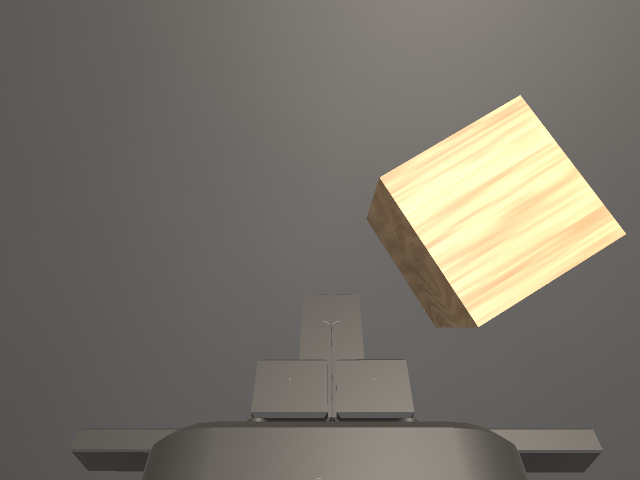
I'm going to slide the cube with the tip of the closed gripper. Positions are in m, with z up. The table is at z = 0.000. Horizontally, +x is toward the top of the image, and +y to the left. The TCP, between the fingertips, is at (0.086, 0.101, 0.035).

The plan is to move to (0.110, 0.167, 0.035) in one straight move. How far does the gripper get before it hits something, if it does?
All the way

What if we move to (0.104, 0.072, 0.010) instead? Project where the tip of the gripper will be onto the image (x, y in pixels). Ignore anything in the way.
(404, 267)
